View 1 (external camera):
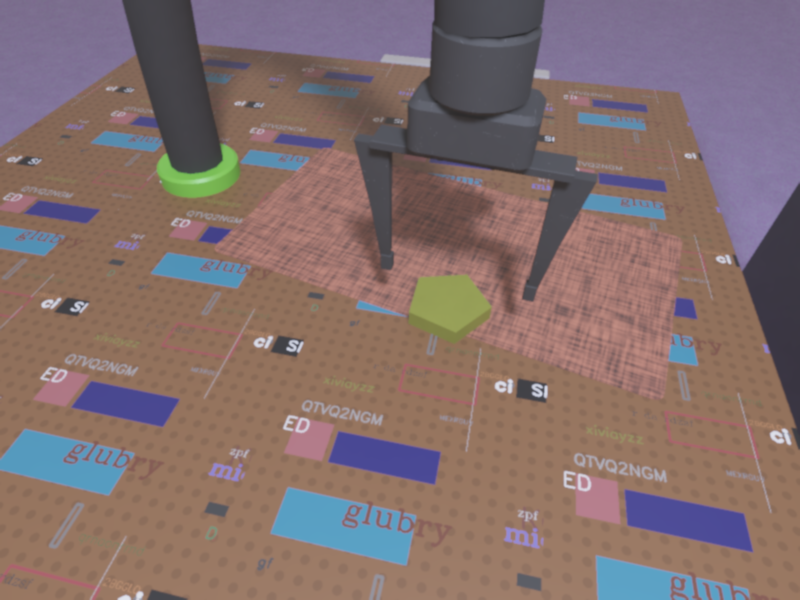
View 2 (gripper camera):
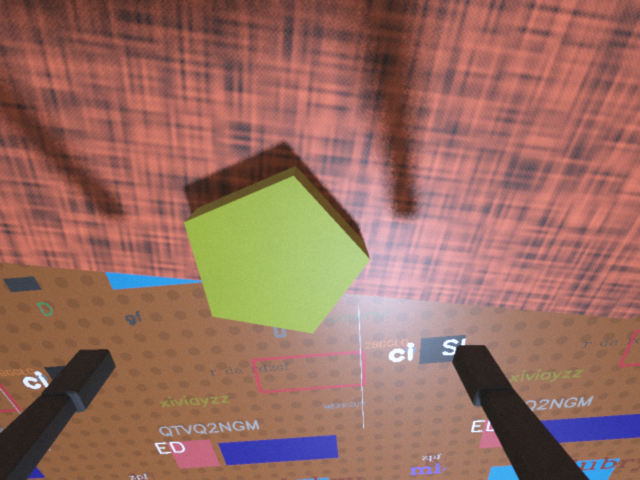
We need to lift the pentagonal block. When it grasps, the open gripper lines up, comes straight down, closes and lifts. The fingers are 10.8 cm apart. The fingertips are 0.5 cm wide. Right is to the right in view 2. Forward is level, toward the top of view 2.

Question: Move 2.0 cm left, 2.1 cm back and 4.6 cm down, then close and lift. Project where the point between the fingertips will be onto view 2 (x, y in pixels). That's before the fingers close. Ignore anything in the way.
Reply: [252, 313]

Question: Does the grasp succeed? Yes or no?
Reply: No
